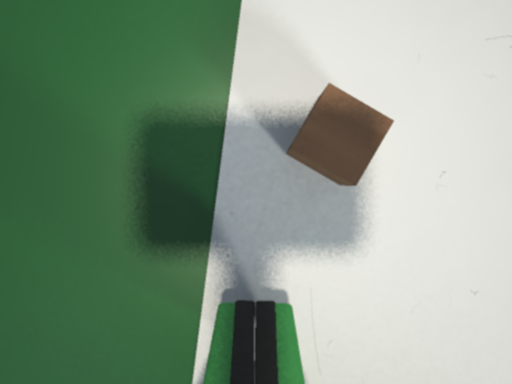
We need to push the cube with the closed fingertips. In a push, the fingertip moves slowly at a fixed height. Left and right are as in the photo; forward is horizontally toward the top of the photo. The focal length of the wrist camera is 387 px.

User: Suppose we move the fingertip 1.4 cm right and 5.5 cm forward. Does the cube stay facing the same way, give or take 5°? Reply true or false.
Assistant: false
